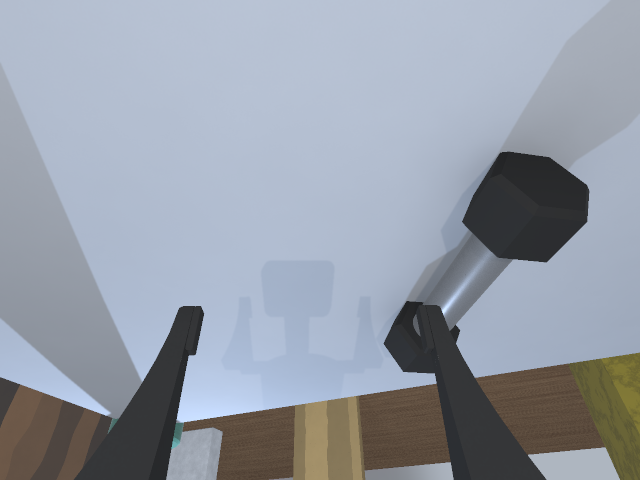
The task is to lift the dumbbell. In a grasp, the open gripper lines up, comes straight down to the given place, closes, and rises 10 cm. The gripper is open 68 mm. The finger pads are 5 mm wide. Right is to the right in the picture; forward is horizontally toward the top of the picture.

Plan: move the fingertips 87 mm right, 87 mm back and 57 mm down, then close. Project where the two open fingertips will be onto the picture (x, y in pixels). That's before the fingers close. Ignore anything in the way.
[404, 298] and [519, 298]

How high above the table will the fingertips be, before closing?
29 mm

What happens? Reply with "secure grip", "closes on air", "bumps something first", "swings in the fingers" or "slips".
slips
